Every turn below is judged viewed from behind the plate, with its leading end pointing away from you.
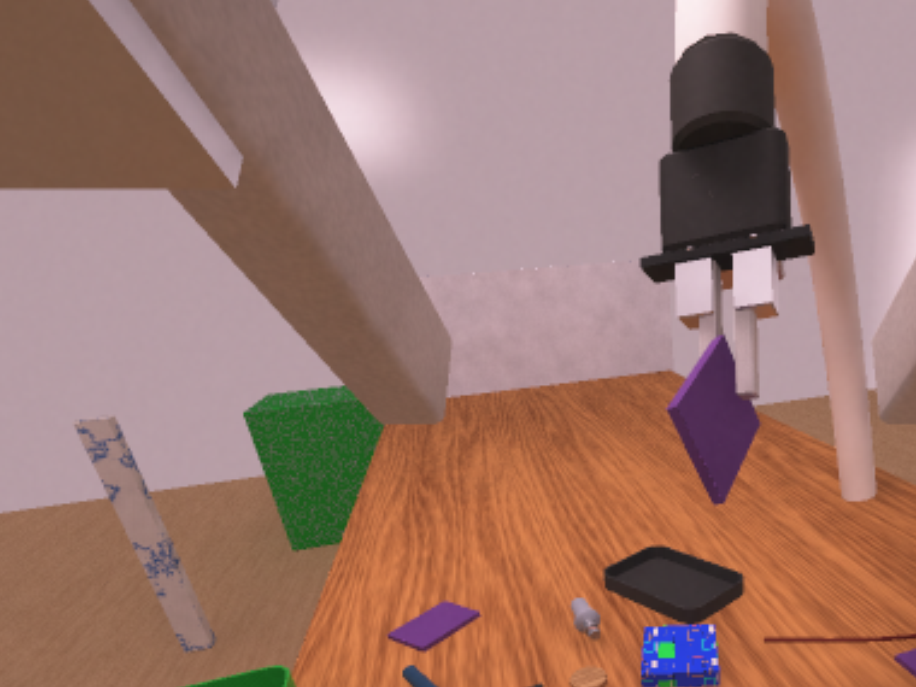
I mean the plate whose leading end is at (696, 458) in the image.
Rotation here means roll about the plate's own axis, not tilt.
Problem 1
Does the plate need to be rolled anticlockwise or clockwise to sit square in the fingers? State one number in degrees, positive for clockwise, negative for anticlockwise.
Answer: -12

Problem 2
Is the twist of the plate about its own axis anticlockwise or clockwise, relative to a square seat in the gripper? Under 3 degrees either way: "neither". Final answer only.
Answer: Clockwise
